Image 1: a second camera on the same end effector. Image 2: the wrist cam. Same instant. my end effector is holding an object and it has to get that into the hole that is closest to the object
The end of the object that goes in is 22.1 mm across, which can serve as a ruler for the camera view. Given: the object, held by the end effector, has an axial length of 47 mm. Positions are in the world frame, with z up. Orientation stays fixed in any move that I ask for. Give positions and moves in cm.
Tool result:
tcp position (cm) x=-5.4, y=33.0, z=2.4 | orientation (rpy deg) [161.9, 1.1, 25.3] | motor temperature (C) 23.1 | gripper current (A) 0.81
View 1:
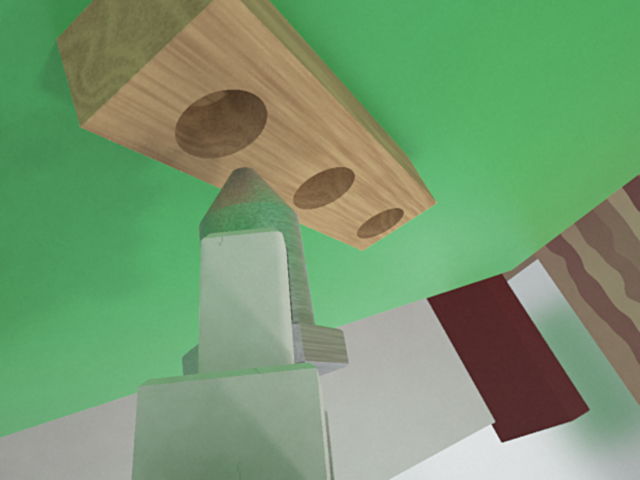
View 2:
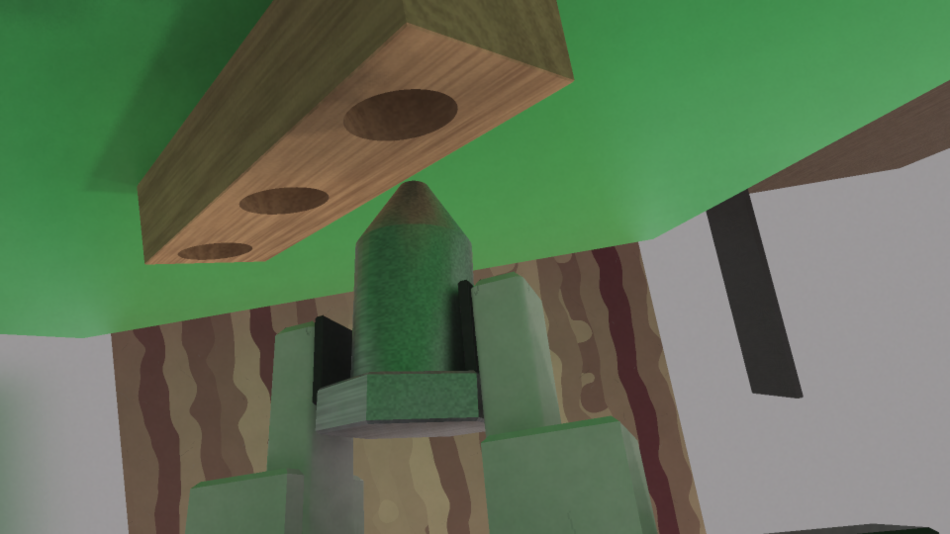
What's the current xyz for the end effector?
x=-5.4, y=33.0, z=2.4
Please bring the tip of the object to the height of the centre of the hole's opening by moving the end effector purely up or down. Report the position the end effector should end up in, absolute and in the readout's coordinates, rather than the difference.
x=-5.4, y=33.0, z=0.9
